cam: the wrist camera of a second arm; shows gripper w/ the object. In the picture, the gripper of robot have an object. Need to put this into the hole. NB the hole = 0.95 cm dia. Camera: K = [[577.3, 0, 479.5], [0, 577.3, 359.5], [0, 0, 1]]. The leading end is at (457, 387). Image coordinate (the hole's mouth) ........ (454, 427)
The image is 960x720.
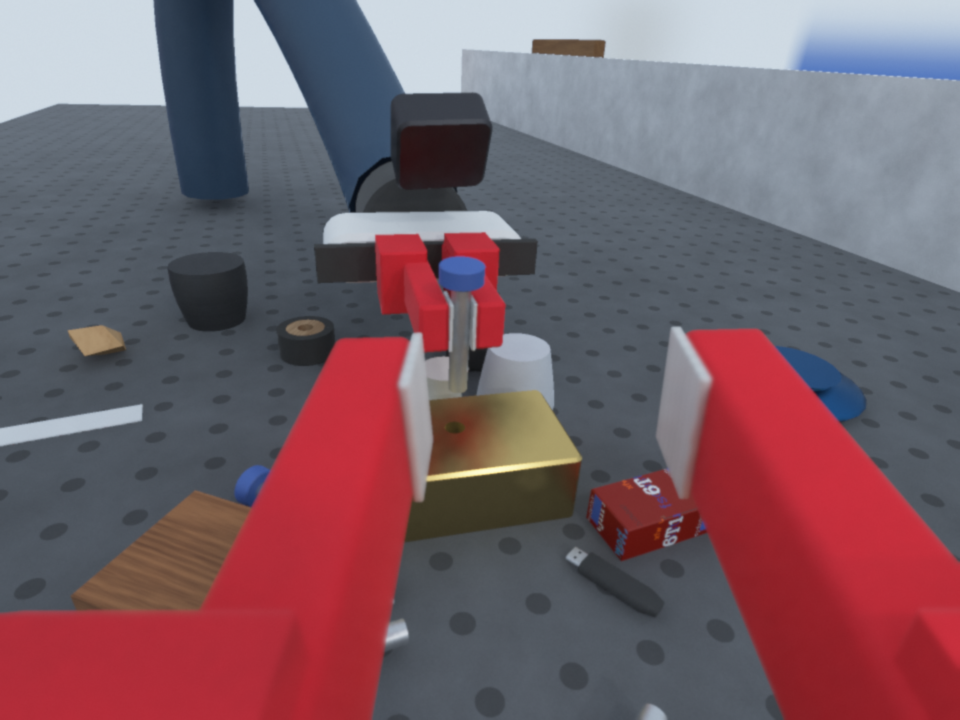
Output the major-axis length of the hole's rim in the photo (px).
20 px
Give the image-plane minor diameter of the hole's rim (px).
12 px
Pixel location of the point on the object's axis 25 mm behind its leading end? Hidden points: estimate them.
(459, 339)
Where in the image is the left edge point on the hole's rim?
(444, 427)
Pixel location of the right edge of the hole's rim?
(465, 427)
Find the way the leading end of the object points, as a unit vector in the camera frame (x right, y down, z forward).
[-0.05, 0.86, 0.51]
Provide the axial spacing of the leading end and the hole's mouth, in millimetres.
20.2 mm
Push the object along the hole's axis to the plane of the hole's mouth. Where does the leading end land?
(456, 424)
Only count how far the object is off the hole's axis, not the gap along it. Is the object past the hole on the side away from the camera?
Yes
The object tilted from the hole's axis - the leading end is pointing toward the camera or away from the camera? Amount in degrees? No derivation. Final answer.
Away, 2°
